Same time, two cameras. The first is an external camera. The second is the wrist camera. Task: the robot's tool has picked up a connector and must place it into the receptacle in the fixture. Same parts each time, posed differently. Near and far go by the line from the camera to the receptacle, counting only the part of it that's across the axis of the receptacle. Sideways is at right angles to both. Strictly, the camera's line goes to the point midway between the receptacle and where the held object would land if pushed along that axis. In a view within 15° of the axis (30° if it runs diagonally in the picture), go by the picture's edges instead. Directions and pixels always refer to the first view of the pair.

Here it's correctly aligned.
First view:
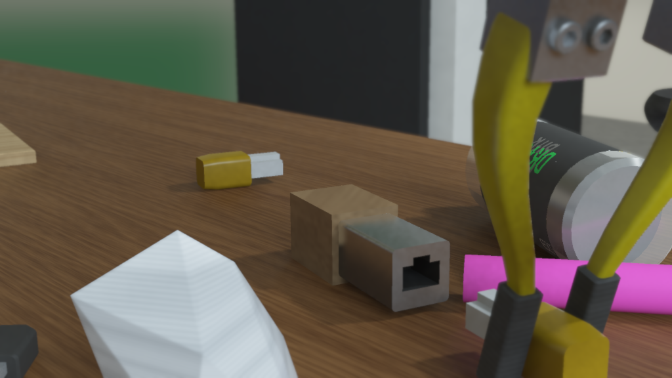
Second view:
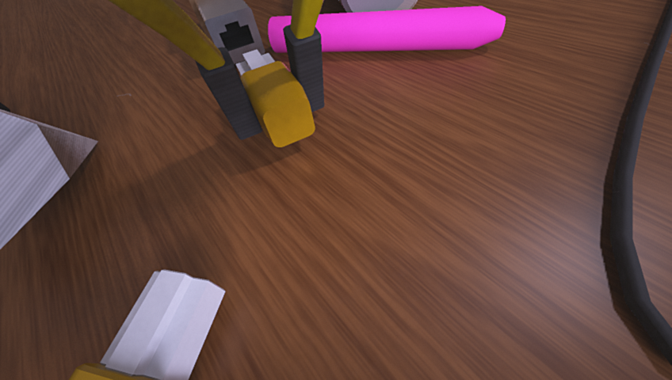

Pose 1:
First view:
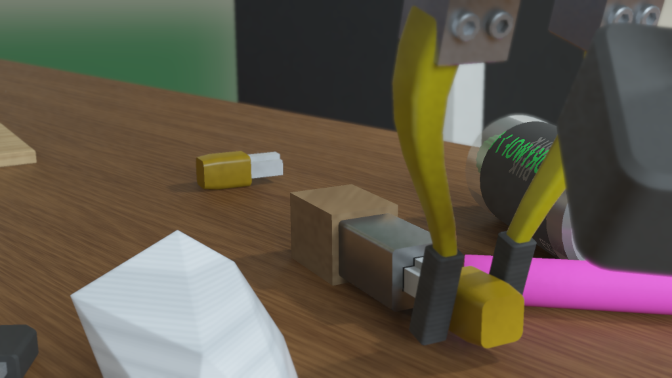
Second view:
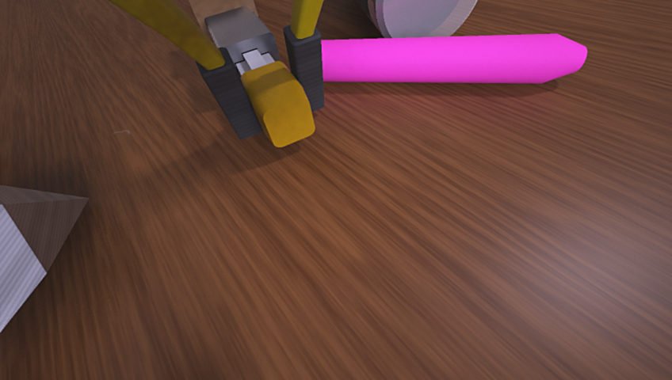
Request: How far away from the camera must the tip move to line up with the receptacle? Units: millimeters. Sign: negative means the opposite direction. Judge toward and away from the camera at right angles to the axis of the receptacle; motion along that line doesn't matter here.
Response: 0.0

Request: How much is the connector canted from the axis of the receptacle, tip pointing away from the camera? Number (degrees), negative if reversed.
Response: 0

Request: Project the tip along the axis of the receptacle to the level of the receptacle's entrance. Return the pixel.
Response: (421, 275)

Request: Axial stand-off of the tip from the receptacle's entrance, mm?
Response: 0.2 mm

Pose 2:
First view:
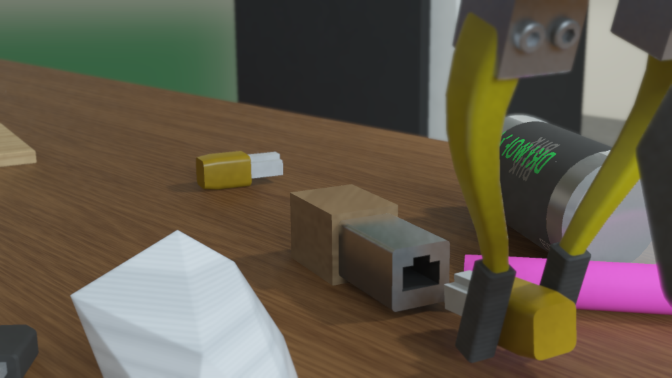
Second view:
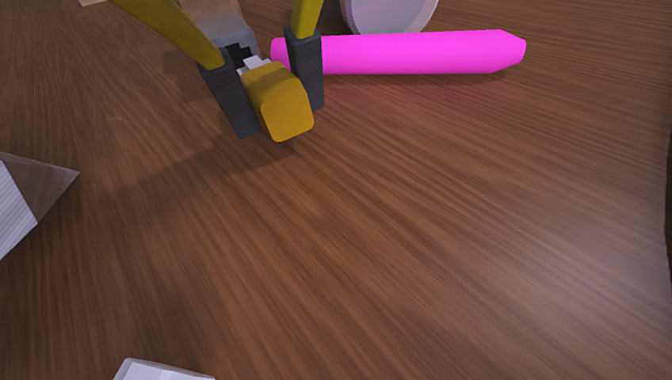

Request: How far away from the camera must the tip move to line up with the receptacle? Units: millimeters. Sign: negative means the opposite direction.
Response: -3.1

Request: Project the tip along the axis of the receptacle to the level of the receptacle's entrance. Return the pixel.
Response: (431, 275)

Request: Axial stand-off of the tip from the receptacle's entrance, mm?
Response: 14.6 mm

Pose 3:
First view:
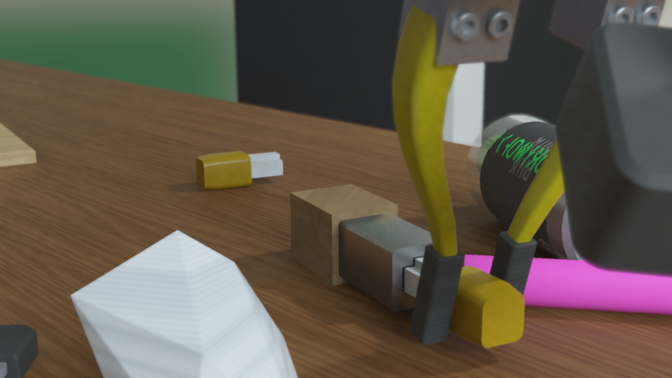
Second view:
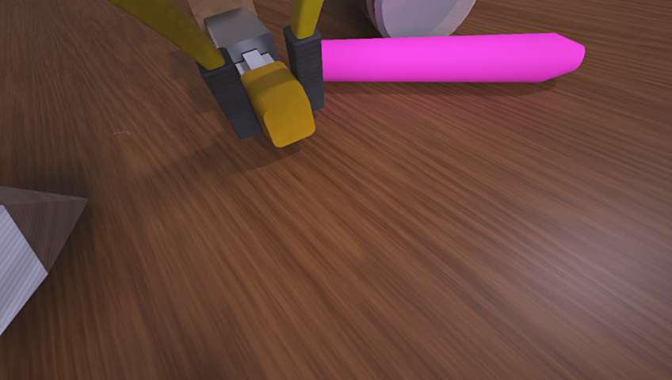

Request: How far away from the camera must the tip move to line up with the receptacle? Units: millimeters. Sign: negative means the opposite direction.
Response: +0.1

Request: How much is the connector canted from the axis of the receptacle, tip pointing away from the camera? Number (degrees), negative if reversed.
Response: 0

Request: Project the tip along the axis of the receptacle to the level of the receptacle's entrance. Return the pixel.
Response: (421, 275)

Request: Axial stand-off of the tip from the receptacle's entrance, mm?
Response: 0.4 mm

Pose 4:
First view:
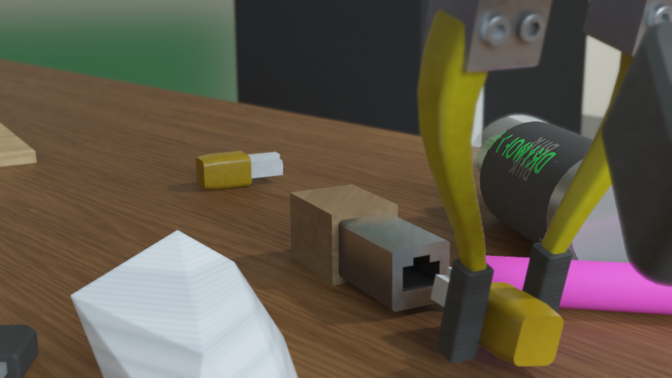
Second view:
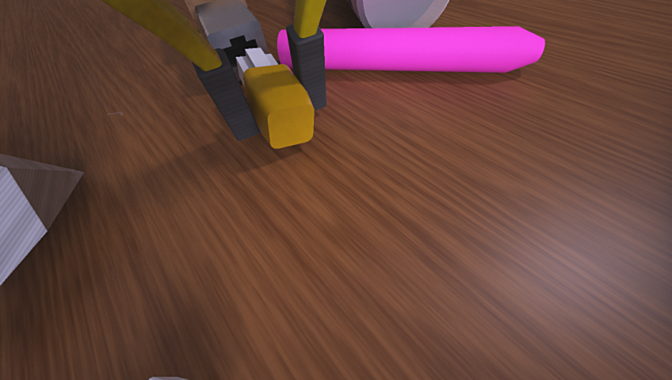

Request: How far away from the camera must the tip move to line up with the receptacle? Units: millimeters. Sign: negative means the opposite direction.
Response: -1.0

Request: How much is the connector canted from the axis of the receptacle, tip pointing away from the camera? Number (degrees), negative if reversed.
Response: -1

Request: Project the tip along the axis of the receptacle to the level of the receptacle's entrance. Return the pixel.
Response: (425, 273)

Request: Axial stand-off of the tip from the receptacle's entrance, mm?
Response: 12.0 mm

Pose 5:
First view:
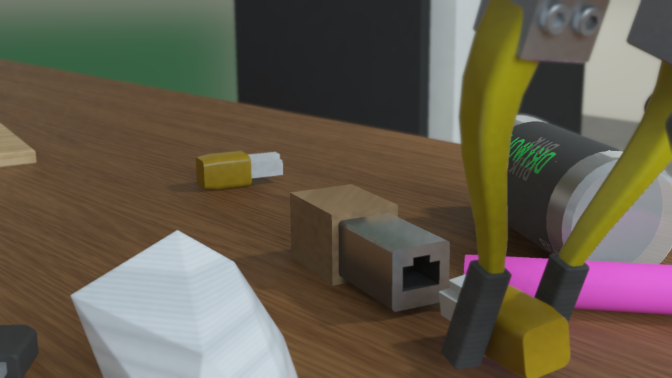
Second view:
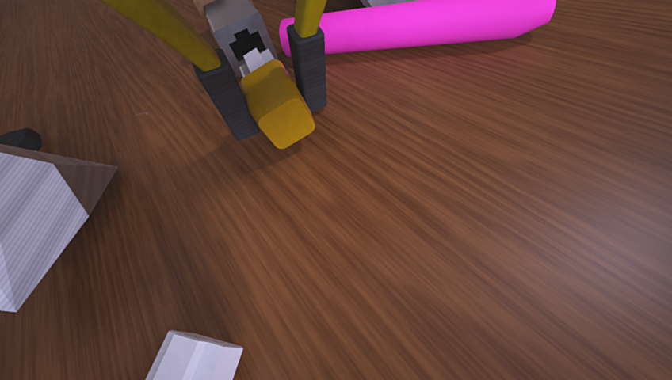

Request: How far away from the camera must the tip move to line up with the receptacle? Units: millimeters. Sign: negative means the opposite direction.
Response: -0.1

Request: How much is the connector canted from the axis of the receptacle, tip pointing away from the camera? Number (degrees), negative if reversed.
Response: +1

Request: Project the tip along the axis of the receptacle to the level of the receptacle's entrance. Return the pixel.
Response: (421, 275)

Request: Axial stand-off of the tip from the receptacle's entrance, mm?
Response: 17.6 mm
